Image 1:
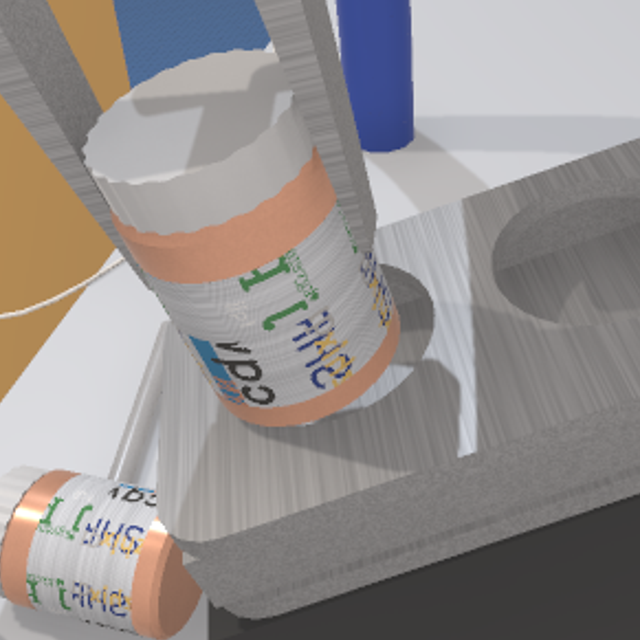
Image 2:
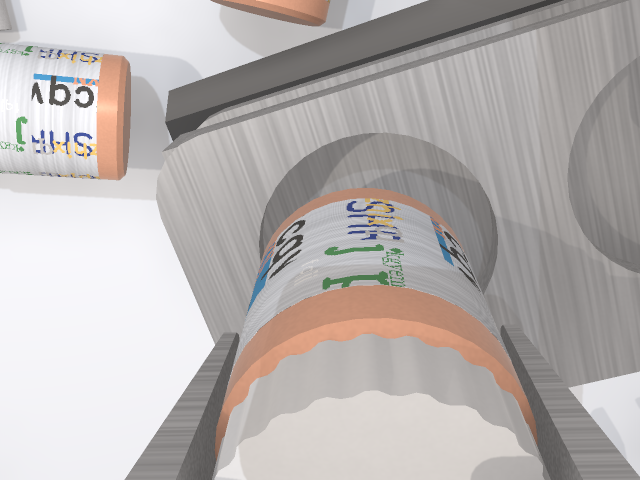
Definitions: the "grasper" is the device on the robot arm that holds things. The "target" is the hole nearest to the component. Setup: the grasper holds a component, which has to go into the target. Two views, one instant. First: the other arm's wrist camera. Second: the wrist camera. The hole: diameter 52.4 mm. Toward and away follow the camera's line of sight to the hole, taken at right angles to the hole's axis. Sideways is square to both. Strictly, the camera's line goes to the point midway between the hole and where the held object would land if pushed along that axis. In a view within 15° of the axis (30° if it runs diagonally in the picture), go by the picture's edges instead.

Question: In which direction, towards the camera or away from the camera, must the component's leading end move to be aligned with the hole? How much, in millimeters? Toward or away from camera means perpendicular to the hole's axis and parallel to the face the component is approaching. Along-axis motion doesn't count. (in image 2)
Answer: Towards, 6.6 mm
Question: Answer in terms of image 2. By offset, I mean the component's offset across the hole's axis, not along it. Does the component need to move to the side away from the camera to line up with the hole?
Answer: No
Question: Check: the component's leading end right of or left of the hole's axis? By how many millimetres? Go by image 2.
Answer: Left, 3.5 mm
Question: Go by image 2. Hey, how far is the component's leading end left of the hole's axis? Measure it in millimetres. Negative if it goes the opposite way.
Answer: 3.5
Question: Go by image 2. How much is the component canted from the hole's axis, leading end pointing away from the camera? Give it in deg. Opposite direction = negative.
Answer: -1
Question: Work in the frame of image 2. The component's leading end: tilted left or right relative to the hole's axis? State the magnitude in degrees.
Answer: Left, 1°
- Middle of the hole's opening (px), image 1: (330, 337)
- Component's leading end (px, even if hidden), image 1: (308, 351)
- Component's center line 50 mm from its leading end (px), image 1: (228, 188)
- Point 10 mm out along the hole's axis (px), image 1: (316, 308)
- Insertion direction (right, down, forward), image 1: [0.28, 0.76, 0.58]
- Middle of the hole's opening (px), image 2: (377, 250)
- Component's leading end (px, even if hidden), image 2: (363, 283)
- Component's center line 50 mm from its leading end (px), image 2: (373, 434)
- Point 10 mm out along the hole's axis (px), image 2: (378, 268)
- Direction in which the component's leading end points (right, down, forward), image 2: [0.03, -0.39, 0.92]
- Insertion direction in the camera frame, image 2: [0.05, -0.37, 0.93]
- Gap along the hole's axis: 2.9 mm
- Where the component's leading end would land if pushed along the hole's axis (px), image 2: (362, 278)
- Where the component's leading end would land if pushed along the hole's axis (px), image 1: (312, 359)
